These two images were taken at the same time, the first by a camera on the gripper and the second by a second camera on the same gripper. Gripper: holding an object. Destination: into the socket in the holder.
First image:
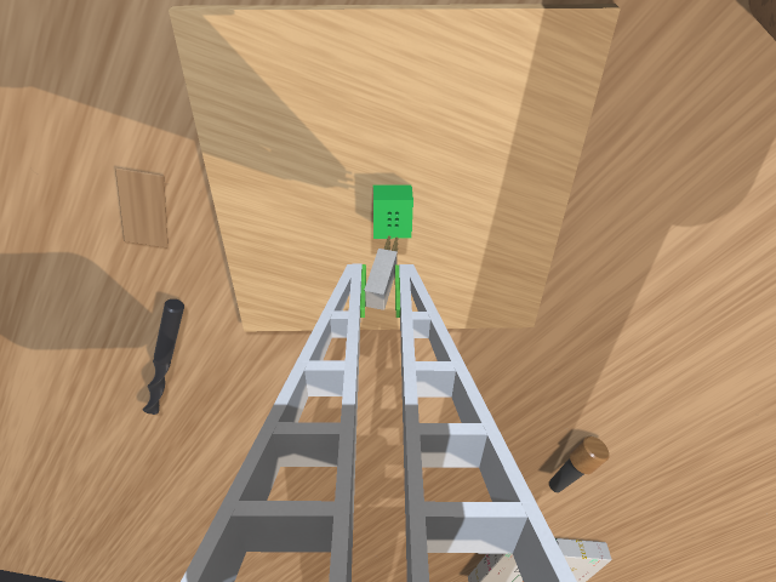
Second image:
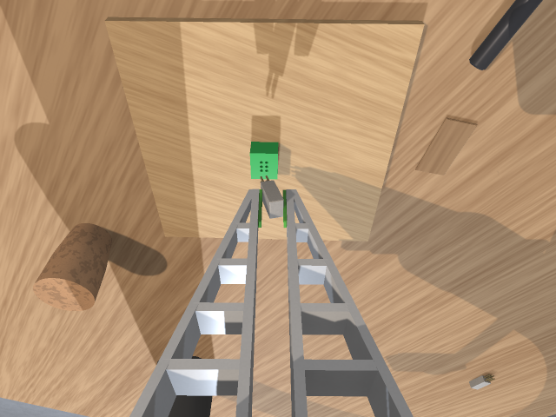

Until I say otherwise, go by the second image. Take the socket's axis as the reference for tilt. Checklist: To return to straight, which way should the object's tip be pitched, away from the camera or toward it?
The tip should be pitched 12° toward the camera.
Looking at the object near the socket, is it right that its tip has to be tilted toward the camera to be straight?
Yes
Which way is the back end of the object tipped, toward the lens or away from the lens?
Toward the lens
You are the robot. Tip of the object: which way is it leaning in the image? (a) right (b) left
b
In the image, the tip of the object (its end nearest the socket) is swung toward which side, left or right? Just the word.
left
